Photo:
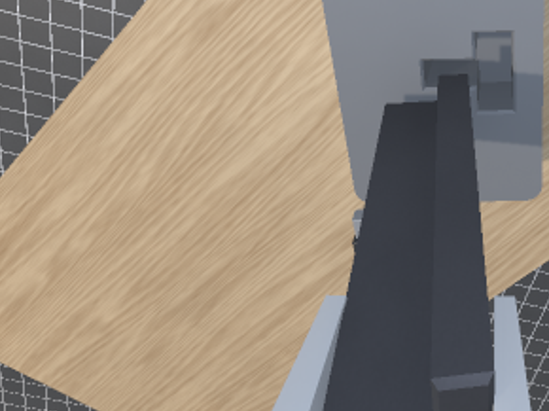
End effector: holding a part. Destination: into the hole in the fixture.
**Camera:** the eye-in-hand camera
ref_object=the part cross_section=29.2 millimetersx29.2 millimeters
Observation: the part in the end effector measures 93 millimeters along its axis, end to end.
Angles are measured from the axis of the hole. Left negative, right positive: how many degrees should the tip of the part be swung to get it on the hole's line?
6°
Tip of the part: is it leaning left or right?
Left.
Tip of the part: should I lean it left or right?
Right.
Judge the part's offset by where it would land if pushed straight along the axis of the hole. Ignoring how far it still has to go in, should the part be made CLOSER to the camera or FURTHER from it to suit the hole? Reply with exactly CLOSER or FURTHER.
CLOSER
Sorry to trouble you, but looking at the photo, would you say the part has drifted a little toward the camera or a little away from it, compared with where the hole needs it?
away
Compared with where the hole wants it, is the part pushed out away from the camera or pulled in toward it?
Pushed out
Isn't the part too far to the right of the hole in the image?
No
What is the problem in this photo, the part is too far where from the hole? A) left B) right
A
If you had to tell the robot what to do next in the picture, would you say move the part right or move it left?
I'd say move it right.
